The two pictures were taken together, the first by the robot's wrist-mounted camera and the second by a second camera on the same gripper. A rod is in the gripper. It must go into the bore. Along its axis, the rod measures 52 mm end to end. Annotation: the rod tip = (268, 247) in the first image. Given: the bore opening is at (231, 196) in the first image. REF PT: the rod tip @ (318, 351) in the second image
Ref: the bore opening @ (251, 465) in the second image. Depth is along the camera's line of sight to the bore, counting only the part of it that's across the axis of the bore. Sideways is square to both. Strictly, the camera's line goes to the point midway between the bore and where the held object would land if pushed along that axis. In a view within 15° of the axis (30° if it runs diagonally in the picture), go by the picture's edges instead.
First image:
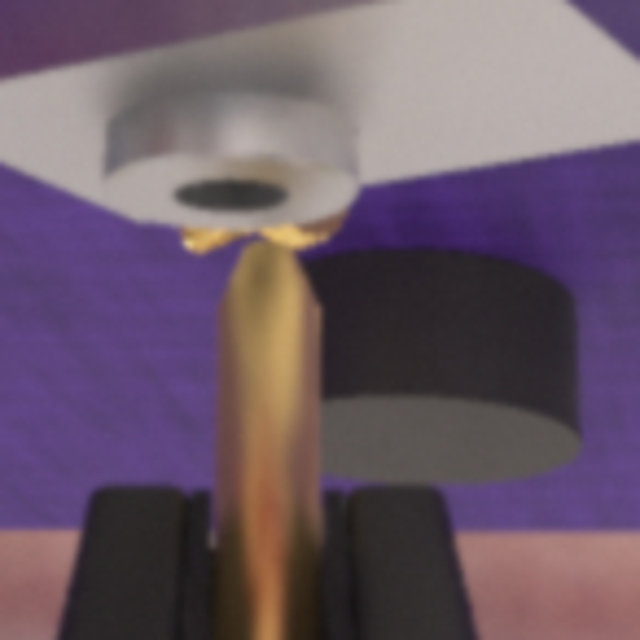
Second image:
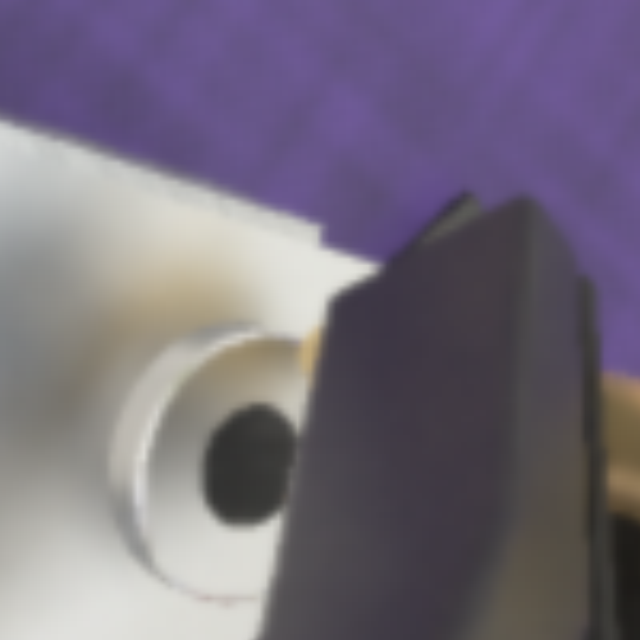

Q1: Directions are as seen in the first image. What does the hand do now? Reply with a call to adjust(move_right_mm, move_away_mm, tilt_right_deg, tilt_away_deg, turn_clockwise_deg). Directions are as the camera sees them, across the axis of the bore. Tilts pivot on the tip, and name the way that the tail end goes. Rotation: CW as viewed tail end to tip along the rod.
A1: adjust(-2.7, -8.2, 0, 0, 0)
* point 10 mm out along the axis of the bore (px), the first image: (229, 342)
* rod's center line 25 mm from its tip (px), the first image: (267, 621)
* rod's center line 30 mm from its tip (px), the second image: (574, 428)
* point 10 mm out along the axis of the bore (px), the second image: (325, 495)
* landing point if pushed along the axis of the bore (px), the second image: (308, 348)
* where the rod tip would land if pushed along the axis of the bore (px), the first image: (268, 228)

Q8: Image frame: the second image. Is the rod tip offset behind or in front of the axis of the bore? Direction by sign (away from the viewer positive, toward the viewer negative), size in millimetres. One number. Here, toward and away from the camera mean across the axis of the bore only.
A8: 1.4
